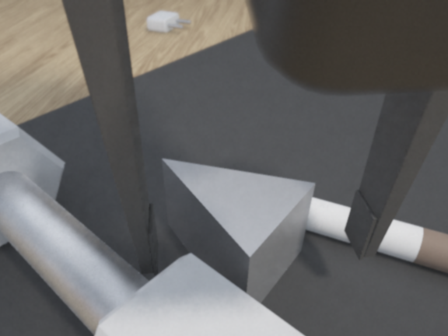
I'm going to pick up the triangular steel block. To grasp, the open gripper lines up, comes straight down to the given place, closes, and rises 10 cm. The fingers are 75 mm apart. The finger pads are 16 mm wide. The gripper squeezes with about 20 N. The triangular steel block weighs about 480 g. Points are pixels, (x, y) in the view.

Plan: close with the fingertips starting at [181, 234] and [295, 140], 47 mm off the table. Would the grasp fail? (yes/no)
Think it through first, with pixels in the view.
Way in: clear.
Between the pads: nothing. They close 6 mm short of it.
Answer: yes
